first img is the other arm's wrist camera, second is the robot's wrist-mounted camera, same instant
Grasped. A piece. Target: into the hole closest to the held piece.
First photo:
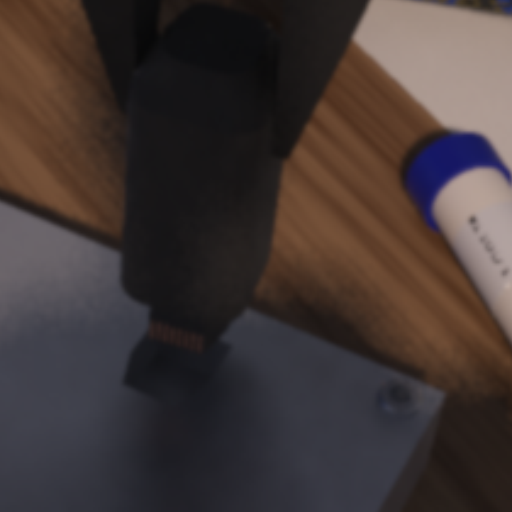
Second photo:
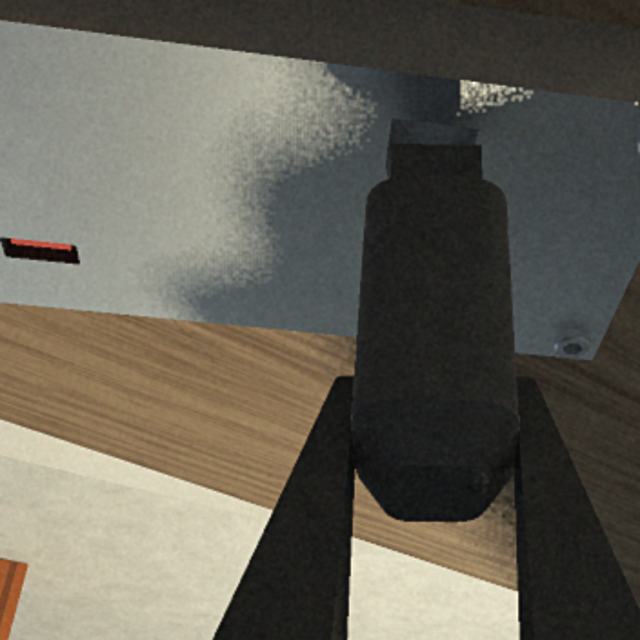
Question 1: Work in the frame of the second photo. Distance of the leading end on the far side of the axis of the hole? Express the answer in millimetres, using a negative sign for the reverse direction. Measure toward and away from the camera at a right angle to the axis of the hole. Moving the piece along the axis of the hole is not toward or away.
-4
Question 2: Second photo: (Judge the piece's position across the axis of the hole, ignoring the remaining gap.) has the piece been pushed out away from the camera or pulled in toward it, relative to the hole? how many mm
pulled in toward the camera, 4 mm
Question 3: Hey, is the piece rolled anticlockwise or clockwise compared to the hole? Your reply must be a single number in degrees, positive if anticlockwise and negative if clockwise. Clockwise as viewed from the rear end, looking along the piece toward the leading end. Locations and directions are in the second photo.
8.4
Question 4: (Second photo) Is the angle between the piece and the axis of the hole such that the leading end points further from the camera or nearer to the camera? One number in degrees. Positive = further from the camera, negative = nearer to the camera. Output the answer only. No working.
0.8
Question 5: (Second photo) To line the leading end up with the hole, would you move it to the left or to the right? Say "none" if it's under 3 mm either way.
none
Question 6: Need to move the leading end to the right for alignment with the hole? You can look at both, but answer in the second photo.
No
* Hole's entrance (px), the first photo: [172, 362]
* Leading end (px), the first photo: [191, 312]
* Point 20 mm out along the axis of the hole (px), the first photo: [179, 270]
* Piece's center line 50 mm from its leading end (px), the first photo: [217, 45]
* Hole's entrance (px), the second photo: [428, 163]
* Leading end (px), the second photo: [436, 183]
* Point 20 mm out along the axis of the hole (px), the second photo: [426, 261]
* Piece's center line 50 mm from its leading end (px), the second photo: [434, 485]
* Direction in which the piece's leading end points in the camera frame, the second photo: [0.01, -0.81, 0.59]
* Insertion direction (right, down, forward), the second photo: [0.01, -0.82, 0.58]
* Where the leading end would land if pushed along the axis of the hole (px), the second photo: [436, 145]
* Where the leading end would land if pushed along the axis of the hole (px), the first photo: [188, 348]
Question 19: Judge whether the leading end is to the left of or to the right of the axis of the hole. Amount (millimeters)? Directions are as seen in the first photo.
Right, 2 mm
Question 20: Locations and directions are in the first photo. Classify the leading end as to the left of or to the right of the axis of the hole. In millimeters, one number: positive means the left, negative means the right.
-2
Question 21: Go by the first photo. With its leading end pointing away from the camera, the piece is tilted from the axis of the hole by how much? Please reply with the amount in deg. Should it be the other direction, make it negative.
-0.8
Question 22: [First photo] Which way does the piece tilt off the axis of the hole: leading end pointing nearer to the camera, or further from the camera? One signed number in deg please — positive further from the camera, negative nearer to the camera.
-0.8
